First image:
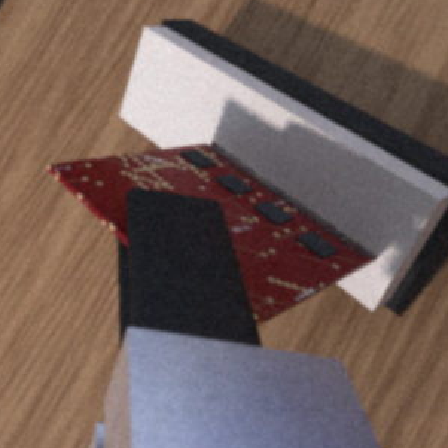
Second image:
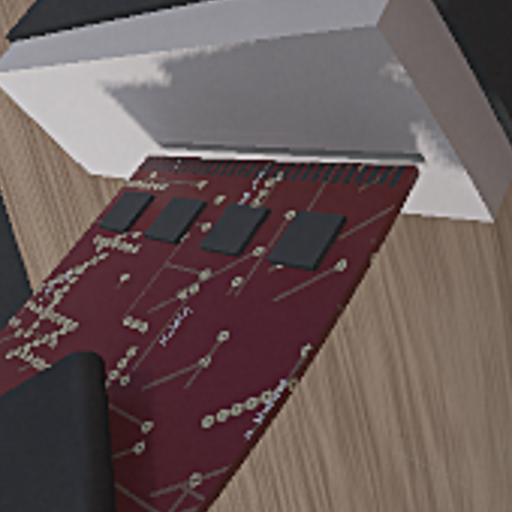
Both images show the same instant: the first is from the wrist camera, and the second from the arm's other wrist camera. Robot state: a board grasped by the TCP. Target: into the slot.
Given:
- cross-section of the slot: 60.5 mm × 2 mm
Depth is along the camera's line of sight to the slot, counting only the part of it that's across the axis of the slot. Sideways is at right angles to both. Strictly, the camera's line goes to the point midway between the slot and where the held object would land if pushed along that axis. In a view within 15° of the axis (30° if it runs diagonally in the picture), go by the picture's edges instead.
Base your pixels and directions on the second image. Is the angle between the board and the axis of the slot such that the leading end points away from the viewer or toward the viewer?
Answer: Away
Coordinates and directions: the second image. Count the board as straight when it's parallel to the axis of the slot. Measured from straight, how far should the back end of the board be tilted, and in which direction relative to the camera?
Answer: 4°, away from the camera
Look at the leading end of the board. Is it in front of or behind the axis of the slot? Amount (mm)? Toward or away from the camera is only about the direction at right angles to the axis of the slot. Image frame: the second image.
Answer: 0.1 mm in front
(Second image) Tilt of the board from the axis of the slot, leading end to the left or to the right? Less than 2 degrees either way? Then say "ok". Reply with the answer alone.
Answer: Right
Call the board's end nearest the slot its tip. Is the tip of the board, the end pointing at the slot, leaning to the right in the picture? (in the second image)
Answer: Yes
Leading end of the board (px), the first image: [280, 196]
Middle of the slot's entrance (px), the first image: [283, 195]
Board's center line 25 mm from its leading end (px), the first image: [231, 210]
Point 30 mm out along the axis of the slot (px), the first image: [219, 217]
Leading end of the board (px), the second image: [261, 162]
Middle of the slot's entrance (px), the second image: [266, 152]
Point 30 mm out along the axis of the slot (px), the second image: [164, 310]
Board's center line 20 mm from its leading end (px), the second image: [190, 260]
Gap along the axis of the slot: 2.0 mm
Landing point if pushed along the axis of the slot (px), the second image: [266, 152]
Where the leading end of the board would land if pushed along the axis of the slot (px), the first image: [283, 195]
